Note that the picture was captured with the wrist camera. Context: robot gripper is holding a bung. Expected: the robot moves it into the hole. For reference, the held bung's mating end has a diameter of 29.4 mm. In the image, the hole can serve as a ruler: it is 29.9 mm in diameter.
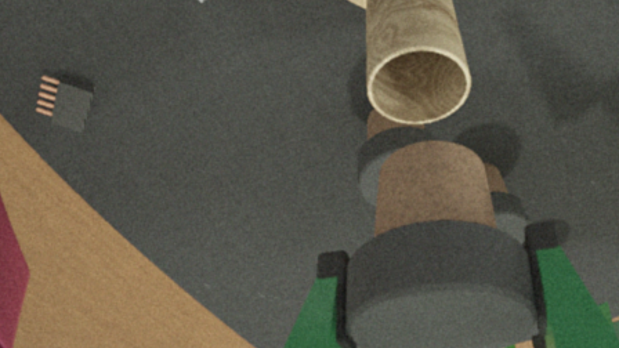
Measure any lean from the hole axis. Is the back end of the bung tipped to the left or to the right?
left
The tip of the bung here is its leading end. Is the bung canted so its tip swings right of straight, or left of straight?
Right
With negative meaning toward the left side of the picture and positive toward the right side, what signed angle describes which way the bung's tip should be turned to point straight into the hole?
-3.0°
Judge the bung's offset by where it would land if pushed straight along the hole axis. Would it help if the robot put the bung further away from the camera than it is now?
Yes
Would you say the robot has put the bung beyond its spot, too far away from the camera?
No
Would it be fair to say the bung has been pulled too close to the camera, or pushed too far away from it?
pulled
